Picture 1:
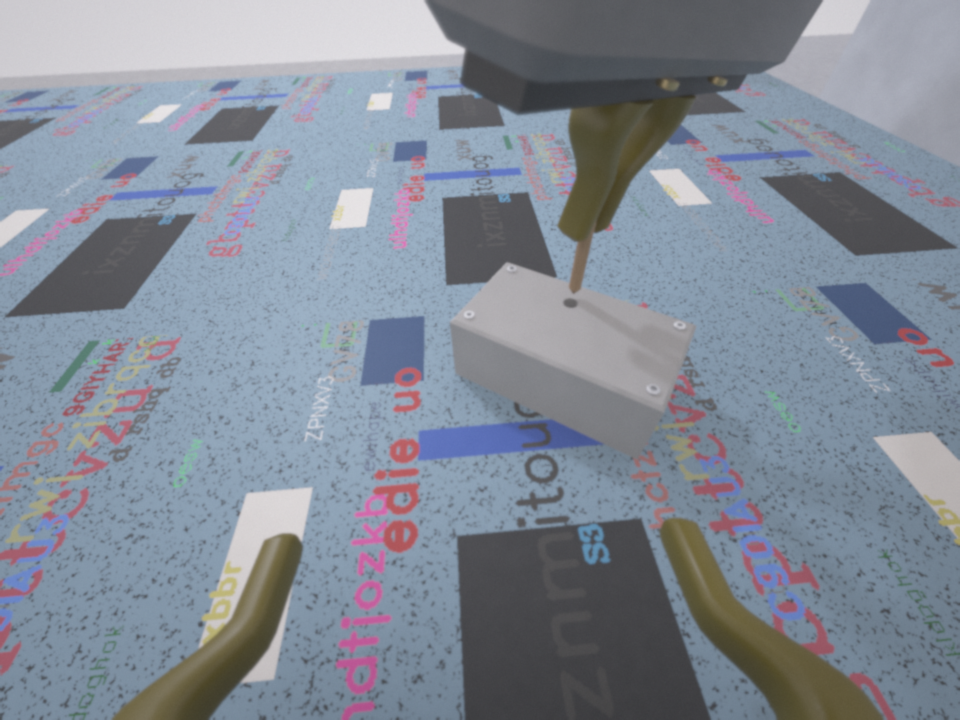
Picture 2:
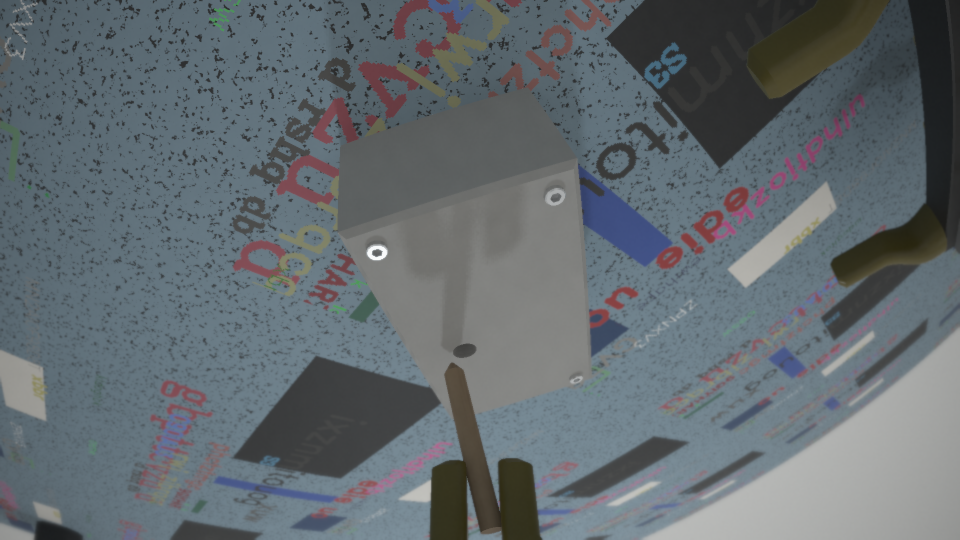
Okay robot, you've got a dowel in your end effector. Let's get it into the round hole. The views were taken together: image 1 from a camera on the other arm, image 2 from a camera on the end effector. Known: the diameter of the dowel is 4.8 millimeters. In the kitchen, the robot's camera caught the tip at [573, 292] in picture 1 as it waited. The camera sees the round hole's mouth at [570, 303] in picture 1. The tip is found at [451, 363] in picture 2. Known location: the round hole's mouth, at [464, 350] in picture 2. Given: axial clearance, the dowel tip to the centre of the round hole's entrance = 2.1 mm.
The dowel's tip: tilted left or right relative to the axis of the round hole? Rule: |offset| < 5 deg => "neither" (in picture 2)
neither
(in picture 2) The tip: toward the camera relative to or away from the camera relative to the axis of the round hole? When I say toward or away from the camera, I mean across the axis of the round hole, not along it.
away
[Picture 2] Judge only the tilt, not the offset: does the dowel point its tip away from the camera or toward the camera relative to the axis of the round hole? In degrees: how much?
away, 1 deg
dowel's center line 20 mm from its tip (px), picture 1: [582, 249]
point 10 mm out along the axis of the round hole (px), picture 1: [574, 282]
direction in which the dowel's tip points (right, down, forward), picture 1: [0.02, 0.64, 0.77]
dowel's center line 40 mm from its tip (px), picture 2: [490, 521]
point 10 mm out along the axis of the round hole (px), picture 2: [472, 385]
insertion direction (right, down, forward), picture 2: [-0.21, -0.70, 0.68]
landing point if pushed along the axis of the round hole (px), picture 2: [450, 356]
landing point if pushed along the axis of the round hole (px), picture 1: [572, 297]
